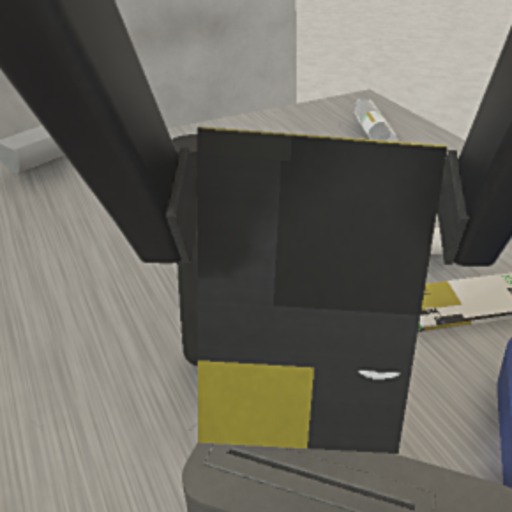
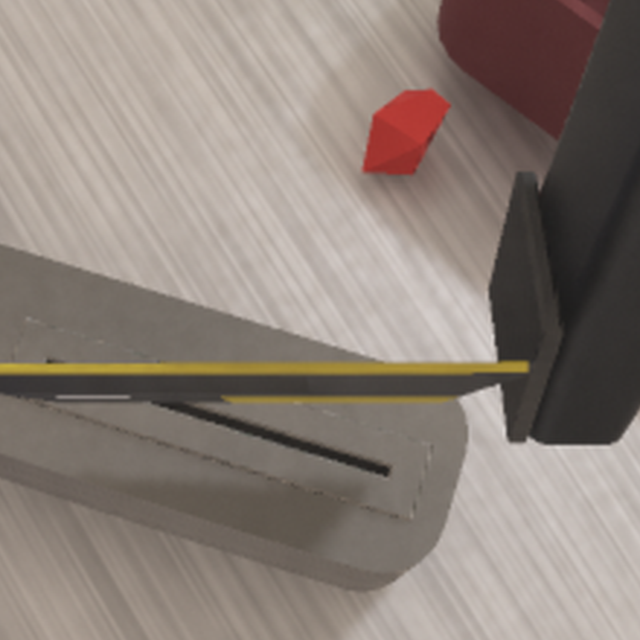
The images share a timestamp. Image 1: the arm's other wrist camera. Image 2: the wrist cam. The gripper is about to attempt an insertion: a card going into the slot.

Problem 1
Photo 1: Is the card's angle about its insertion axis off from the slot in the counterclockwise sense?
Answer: Yes.
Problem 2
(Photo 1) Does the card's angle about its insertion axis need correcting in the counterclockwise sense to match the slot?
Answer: No.
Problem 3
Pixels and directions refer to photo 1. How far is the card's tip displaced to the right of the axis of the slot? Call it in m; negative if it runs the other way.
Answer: -0.005
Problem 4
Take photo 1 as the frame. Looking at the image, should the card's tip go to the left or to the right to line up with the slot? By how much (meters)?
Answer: 0.005 m right
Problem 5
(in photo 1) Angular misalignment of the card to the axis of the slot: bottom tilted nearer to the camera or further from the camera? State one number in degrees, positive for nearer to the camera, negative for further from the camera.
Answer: 10
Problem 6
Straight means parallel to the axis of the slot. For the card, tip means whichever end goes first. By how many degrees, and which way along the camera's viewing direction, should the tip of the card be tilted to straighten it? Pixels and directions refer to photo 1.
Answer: 10° away from the camera
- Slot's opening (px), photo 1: [317, 477]
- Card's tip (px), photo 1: [298, 447]
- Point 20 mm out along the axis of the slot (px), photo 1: [318, 431]
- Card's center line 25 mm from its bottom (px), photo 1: [304, 370]
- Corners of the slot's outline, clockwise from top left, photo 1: [232, 448], [411, 502], [410, 508], [230, 453]
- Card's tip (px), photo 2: [250, 400]
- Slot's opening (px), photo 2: [215, 417]
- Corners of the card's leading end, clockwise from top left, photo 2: [70, 397], [432, 396], [432, 402], [70, 403]
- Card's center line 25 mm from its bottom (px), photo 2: [239, 394]
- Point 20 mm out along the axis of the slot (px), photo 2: [212, 388]
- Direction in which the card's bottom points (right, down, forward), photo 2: [0.06, 0.09, 0.99]
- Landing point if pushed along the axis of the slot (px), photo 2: [249, 418]
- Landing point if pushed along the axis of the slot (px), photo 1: [298, 476]
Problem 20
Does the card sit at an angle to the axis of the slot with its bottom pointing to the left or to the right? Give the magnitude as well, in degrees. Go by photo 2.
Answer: 3 degrees right
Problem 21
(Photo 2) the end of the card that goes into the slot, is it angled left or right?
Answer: right
